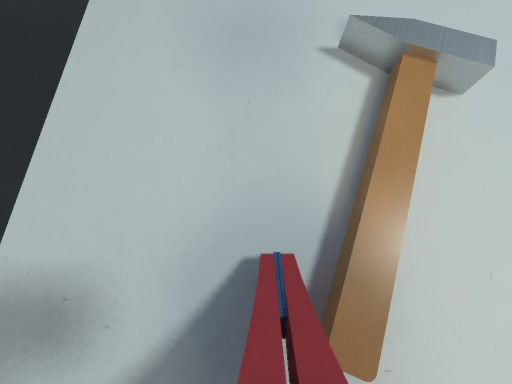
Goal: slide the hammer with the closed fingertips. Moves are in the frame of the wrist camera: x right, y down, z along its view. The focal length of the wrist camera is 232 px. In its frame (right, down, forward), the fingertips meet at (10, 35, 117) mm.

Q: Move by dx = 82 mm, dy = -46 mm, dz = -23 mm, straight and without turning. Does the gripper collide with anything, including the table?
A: Yes
